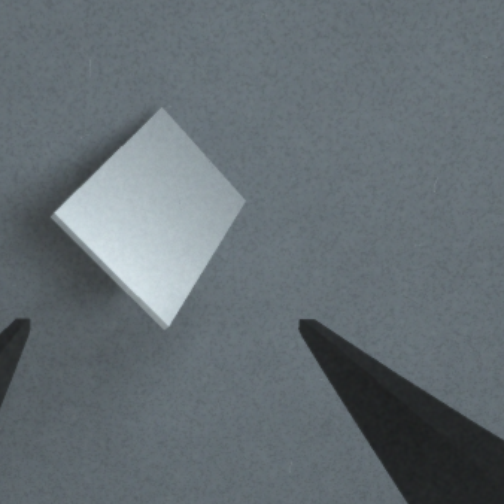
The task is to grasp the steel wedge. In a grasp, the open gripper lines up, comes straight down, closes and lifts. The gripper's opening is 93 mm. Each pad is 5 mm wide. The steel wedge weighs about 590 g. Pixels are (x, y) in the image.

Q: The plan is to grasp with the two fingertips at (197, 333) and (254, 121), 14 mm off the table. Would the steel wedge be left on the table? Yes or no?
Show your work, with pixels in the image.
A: Way in: clear.
The fingers overlap it by 6 mm from their tips.
They meet a corner or a slope.
That's too steep for friction to hold.
Answer: Yes
